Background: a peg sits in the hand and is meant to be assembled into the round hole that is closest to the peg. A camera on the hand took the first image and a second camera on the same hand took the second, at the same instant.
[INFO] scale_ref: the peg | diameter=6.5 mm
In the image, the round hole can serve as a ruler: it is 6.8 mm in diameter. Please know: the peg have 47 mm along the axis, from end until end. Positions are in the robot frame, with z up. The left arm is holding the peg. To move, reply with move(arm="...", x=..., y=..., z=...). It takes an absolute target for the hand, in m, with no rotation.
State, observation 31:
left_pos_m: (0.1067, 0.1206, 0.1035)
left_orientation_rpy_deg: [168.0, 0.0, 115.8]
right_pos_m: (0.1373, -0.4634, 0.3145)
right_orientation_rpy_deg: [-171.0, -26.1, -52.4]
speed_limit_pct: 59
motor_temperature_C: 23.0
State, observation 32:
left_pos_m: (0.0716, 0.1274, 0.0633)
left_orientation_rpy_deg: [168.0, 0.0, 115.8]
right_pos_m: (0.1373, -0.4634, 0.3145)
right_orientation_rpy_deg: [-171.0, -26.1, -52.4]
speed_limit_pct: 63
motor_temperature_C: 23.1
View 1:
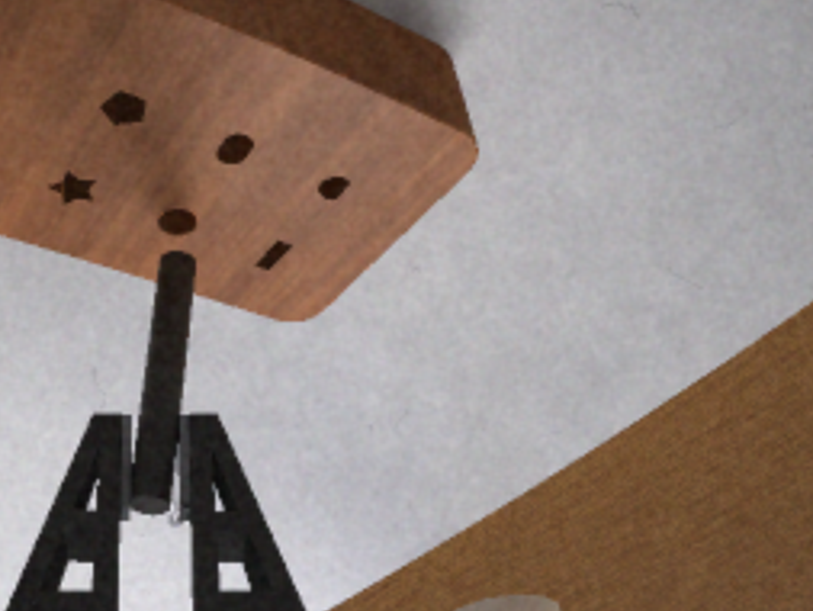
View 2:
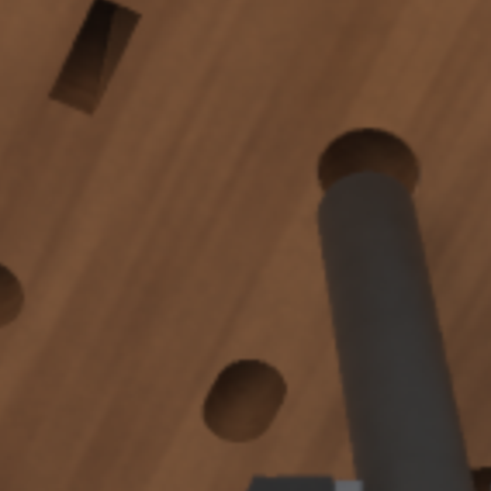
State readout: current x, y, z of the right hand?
(0.1373, -0.4634, 0.3145)

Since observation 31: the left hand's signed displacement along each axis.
(-0.0351, 0.0068, -0.0402)

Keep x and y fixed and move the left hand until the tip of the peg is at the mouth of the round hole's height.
move(arm="left", x=0.0716, y=0.1274, z=0.0553)
